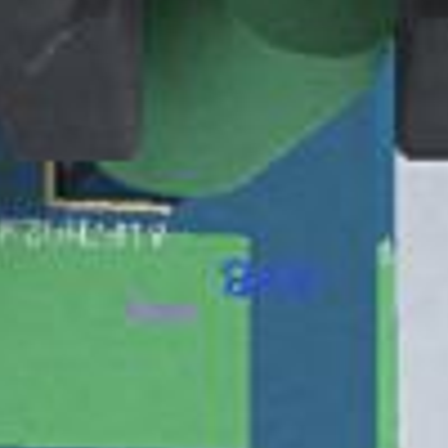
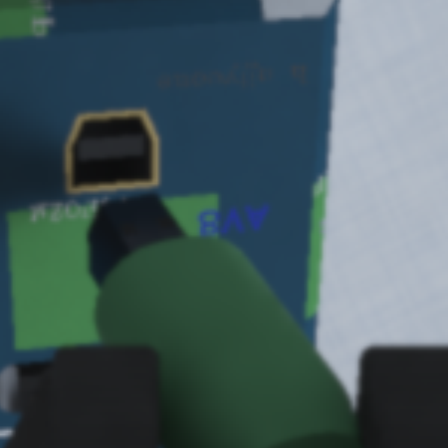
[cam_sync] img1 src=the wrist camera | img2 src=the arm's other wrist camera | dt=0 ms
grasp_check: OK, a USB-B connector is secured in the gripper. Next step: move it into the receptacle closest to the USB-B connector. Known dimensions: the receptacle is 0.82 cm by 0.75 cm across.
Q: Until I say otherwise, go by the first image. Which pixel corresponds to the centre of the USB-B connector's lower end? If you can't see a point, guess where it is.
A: [121, 153]

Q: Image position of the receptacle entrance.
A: [109, 154]

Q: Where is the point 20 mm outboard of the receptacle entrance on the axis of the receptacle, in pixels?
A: [141, 70]

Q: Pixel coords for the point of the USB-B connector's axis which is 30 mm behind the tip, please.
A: [263, 22]

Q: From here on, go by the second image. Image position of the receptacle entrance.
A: [112, 151]

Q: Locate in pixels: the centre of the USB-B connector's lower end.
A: [127, 229]

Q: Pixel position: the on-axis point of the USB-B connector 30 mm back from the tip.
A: [252, 418]

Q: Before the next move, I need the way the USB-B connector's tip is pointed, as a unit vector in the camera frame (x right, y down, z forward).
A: [-0.34, -0.50, 0.79]

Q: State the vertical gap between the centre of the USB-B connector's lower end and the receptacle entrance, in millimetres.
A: 10.2 mm

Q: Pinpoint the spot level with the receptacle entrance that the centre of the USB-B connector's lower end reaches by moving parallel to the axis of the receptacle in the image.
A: [110, 177]

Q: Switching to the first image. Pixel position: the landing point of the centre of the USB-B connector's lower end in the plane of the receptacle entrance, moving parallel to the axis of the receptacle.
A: [106, 192]

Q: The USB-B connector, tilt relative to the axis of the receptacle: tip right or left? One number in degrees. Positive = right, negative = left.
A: -10

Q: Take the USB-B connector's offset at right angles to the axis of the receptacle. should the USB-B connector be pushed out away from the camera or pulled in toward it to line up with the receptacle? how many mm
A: pushed out away from the camera, 2.8 mm

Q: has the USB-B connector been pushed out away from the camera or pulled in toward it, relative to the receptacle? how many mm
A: pulled in toward the camera, 2.8 mm

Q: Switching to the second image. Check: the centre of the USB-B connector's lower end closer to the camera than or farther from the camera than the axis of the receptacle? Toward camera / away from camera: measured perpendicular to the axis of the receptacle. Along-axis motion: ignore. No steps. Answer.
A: Farther

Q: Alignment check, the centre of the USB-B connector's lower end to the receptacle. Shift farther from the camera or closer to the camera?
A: Closer

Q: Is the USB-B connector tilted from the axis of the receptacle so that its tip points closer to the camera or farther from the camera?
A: Closer

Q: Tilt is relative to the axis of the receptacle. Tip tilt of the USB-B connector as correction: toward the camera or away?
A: As correction, the tip should be tilted 3° away from the camera.
